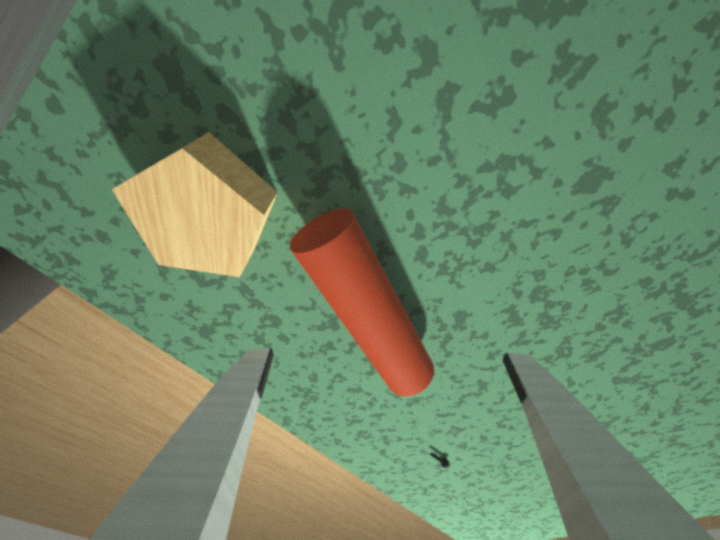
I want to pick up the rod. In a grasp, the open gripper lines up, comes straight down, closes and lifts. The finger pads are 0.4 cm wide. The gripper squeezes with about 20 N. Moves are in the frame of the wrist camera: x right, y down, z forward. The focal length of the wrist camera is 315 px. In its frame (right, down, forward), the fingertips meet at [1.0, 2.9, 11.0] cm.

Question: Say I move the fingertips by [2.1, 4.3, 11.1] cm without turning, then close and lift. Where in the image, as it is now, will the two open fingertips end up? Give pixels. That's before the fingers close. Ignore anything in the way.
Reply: [347, 371] and [461, 373]

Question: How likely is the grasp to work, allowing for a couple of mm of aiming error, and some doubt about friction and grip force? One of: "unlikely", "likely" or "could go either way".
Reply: unlikely

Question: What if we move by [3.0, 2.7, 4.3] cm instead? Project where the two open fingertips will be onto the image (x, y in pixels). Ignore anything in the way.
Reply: [359, 385] and [524, 388]

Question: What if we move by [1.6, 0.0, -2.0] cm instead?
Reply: [310, 369] and [592, 375]

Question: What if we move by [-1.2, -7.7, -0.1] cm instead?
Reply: [236, 127] and [469, 131]

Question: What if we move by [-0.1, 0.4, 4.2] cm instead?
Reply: [295, 336] and [462, 340]
